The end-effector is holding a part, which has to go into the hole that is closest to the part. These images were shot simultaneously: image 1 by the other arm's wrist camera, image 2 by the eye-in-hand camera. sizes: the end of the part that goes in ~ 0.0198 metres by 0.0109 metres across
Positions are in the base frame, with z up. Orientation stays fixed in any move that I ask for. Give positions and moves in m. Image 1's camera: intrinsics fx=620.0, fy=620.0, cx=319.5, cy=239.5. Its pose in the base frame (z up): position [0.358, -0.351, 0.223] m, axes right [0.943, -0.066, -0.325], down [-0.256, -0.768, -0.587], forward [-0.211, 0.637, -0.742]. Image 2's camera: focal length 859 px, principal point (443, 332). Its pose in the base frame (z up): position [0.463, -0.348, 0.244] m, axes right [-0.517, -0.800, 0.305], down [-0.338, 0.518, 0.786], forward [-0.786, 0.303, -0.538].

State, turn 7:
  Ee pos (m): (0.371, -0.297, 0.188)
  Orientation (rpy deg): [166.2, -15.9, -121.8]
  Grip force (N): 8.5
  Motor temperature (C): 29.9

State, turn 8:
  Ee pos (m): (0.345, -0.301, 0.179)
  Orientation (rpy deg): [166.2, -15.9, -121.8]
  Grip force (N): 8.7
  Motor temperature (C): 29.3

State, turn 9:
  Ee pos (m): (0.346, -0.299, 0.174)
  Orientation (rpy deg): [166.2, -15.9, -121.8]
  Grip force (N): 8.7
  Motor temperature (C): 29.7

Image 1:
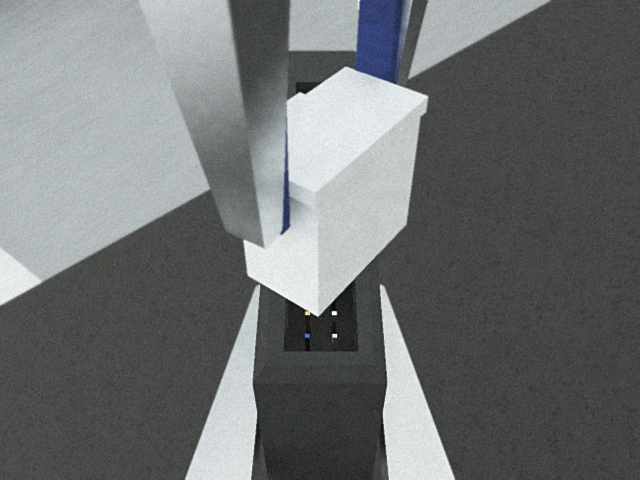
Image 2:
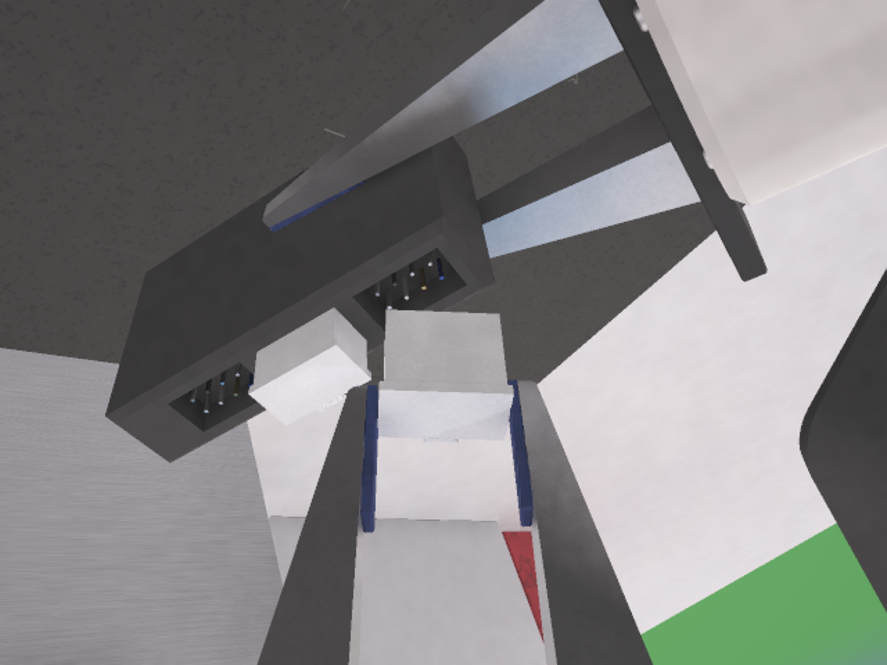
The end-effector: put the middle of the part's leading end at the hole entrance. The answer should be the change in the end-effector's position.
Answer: (-0.007, 0.006, -0.017)
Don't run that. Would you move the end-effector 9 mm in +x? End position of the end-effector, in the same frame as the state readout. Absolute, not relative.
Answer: (0.355, -0.299, 0.174)
